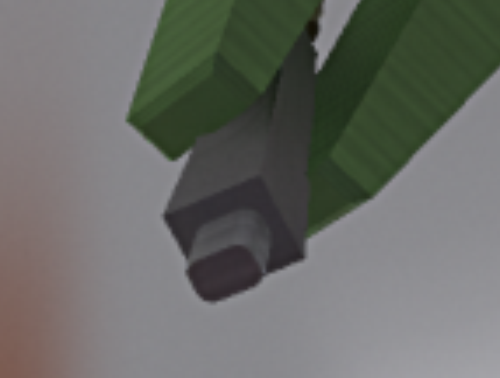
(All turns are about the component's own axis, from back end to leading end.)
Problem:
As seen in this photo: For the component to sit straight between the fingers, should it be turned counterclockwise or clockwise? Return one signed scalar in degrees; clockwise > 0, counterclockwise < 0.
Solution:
-19

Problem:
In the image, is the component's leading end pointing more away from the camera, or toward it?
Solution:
Toward
